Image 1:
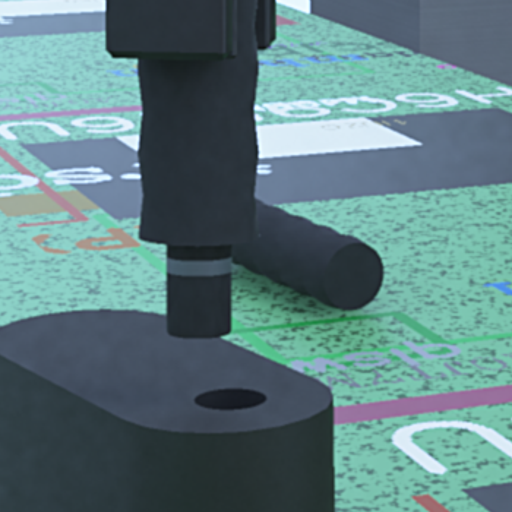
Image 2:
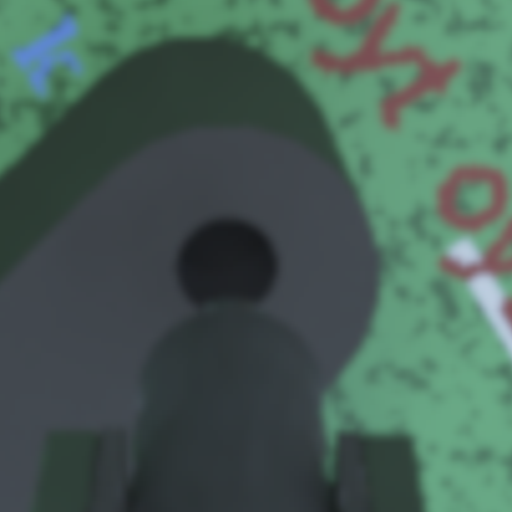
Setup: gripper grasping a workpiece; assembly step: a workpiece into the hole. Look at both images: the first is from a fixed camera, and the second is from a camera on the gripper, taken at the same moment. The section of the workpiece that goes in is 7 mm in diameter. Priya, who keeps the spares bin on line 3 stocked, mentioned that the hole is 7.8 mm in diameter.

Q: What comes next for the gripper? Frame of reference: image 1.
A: Tilt the workpiece's rear end 5° closer to the camera, pivoting on its tip. Shift the workpiece 3.2 mm right and 1.0 mm closer to the camera. Then push it straight in.
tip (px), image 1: [199, 332]
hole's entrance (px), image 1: [230, 399]
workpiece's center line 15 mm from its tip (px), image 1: [198, 193]
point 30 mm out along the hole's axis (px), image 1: [224, 123]
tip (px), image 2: [232, 342]
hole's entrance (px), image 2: [227, 267]
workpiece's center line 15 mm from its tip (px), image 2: [230, 422]
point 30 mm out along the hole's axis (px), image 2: [263, 419]
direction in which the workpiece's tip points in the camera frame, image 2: [-0.02, -0.27, 0.96]
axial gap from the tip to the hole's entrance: 7.1 mm
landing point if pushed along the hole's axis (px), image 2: [224, 309]
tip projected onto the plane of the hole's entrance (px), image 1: [200, 397]
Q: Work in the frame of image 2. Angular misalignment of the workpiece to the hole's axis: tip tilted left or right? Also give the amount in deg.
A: 5° right
